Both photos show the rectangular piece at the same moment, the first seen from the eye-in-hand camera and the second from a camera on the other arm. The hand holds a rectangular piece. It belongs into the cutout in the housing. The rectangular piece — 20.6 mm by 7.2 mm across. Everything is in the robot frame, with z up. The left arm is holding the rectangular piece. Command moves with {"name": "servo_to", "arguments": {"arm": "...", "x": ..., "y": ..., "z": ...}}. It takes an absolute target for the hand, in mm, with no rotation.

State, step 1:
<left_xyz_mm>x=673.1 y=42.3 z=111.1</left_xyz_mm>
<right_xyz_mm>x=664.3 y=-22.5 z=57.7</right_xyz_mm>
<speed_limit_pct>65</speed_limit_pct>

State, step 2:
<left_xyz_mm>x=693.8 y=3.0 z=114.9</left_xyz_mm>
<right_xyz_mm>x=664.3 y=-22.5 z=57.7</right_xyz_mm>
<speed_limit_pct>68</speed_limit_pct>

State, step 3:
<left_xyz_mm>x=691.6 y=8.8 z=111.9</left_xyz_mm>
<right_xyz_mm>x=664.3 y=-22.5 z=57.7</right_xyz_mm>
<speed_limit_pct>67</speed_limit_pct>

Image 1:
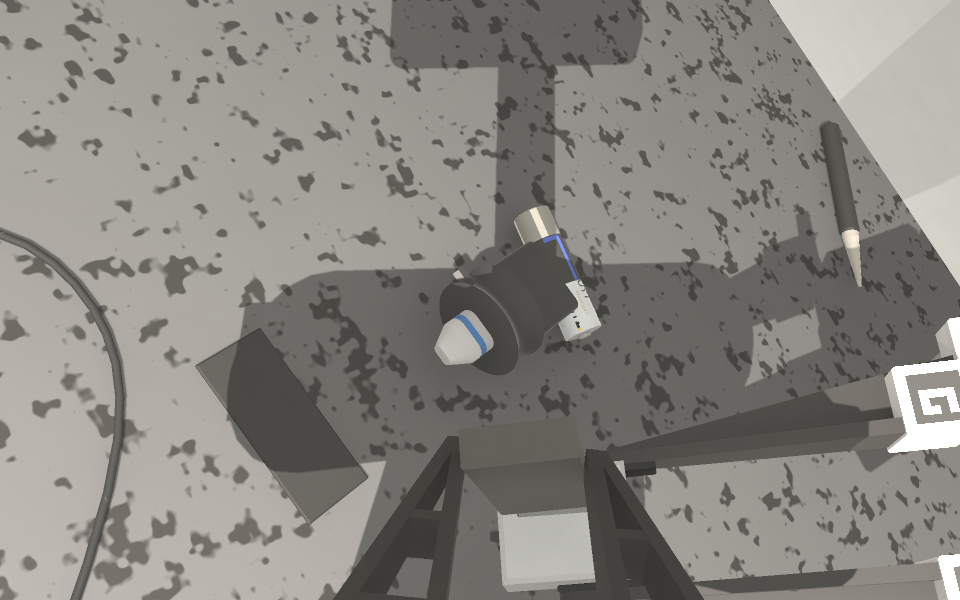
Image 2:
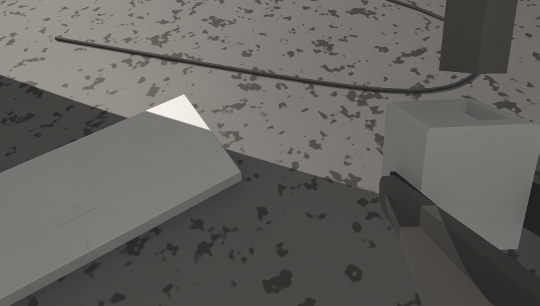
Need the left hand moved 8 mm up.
{"name": "servo_to", "arguments": {"arm": "left", "x": 691.6, "y": 8.8, "z": 119.9}}
